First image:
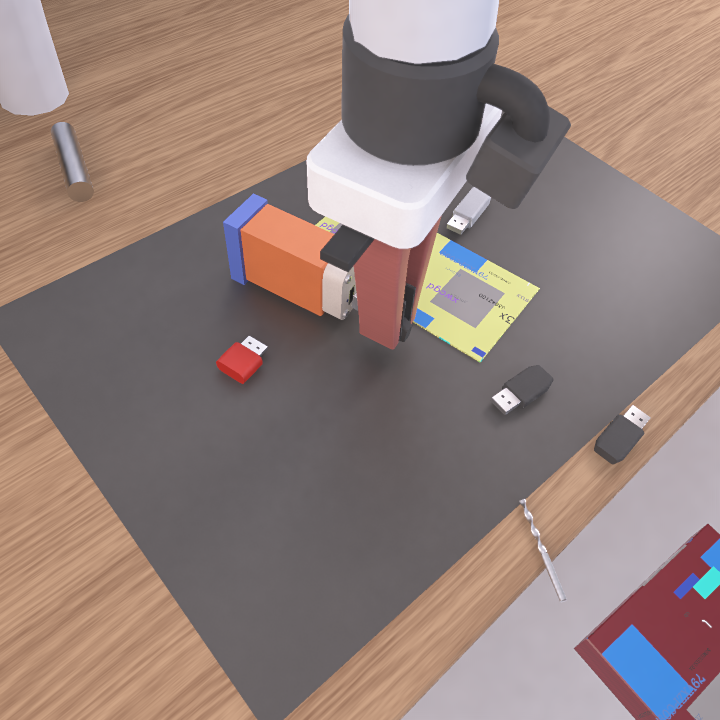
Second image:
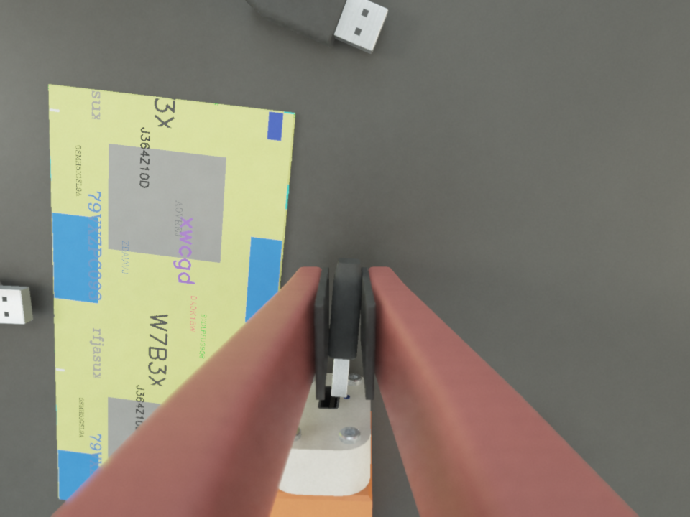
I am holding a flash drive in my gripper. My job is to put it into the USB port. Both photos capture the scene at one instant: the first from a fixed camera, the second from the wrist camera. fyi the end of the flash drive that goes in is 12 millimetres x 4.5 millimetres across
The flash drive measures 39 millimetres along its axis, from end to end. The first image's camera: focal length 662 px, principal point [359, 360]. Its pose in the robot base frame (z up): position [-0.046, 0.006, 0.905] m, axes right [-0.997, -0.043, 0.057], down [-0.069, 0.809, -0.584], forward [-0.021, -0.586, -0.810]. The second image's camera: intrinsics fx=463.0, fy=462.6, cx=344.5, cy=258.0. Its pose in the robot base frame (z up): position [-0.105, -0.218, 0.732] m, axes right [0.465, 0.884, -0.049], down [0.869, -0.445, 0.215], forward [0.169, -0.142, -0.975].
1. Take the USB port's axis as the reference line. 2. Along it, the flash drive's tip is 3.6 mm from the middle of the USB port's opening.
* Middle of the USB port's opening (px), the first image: [351, 295]
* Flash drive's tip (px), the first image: [354, 298]
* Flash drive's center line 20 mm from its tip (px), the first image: [381, 316]
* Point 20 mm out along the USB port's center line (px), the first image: [380, 308]
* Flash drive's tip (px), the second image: [339, 388]
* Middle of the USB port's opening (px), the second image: [329, 397]
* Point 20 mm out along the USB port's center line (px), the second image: [329, 335]
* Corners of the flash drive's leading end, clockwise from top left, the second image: [332, 380], [346, 381], [346, 397], [331, 396]
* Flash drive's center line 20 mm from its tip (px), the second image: [344, 324]
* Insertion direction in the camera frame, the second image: [0.00, 0.98, 0.22]
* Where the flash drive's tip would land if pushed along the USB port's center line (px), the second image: [339, 399]
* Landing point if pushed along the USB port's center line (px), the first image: [349, 296]
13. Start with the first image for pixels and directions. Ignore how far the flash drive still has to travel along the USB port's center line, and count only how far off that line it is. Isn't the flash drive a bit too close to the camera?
Yes
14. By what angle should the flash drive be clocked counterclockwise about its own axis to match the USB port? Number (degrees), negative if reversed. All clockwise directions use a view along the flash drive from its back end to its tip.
-3
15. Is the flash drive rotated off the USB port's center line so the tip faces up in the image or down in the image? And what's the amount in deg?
7° up
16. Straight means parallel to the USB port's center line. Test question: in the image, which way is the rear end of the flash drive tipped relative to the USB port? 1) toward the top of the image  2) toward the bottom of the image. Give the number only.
2
